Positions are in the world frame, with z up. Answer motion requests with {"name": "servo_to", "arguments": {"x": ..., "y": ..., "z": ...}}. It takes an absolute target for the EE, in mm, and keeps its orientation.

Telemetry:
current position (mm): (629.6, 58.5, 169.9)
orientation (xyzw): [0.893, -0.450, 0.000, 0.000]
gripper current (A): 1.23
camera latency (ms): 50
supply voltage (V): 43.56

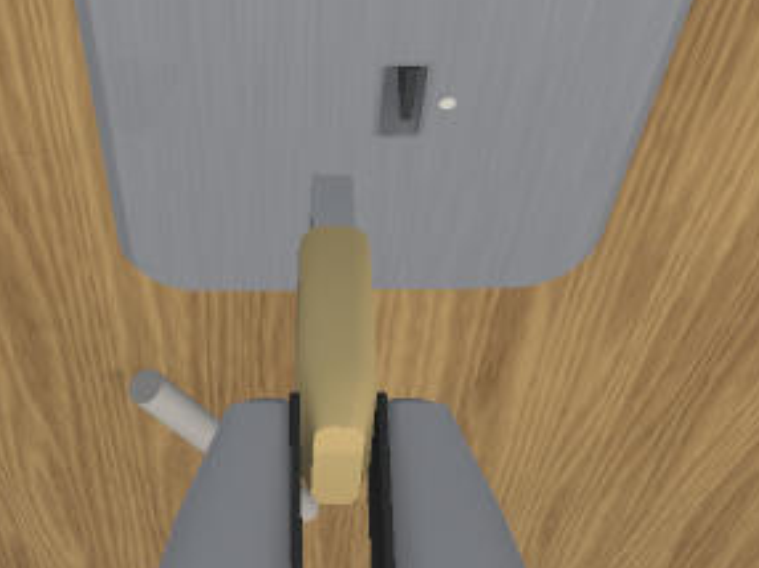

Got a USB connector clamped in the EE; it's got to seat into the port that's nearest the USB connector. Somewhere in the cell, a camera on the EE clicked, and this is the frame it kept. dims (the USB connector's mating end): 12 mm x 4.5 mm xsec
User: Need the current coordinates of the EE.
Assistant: (629.6, 58.5, 169.9)
